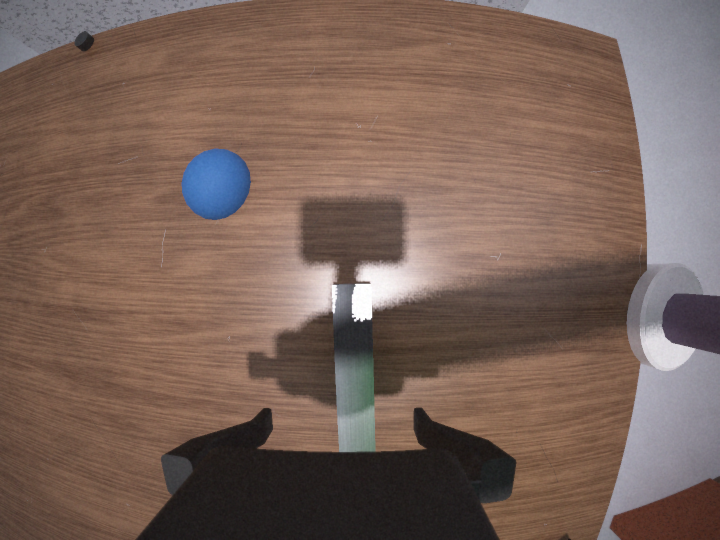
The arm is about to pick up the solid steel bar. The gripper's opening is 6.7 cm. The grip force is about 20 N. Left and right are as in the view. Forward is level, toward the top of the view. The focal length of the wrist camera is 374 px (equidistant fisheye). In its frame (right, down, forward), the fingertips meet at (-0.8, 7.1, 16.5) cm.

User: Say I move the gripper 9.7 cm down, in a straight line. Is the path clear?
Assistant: No.

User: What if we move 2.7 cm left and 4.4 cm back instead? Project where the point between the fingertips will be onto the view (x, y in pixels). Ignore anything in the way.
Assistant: (291, 494)

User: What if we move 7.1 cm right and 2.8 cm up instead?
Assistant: (509, 438)

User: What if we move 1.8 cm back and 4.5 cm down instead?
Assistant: (346, 418)

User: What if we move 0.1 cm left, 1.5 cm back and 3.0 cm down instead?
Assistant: (343, 424)
